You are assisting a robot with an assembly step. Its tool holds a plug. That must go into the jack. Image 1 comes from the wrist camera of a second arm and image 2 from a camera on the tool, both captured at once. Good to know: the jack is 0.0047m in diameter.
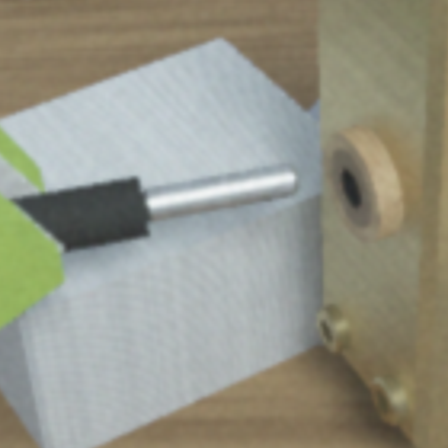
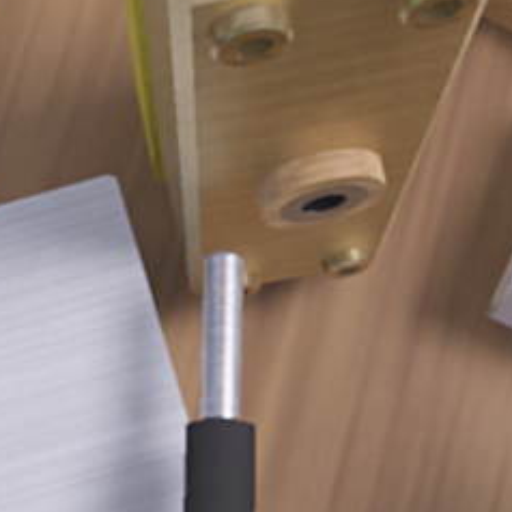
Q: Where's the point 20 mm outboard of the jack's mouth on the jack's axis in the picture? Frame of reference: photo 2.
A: (369, 395)
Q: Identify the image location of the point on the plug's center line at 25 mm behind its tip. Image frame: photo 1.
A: (83, 217)
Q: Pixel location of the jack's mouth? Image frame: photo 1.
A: (351, 188)
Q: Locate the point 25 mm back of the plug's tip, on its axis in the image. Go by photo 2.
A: (219, 494)
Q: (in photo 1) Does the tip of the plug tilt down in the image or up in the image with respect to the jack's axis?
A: down
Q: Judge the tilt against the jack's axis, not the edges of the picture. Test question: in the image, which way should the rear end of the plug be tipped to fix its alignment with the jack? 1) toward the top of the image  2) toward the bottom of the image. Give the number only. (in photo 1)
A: 2
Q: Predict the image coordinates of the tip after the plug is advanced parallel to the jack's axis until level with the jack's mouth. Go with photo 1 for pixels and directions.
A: (307, 174)
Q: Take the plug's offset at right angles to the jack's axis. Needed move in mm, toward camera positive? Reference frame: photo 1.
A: 11.3 mm
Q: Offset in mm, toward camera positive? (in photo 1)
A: -11.3 mm
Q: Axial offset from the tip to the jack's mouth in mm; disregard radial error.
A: 1.5 mm
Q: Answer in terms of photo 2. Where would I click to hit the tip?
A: (224, 254)
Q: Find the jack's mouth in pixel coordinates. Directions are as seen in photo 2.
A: (324, 203)
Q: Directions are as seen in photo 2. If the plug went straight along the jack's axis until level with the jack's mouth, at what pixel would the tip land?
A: (221, 241)
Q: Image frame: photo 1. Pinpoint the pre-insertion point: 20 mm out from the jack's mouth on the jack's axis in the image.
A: (184, 247)
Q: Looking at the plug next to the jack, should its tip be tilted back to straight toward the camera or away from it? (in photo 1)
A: Its tip should be tilted back away from the camera.
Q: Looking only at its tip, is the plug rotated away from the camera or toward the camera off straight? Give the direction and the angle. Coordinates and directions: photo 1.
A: Toward the camera, 9.6°
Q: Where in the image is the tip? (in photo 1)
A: (295, 178)
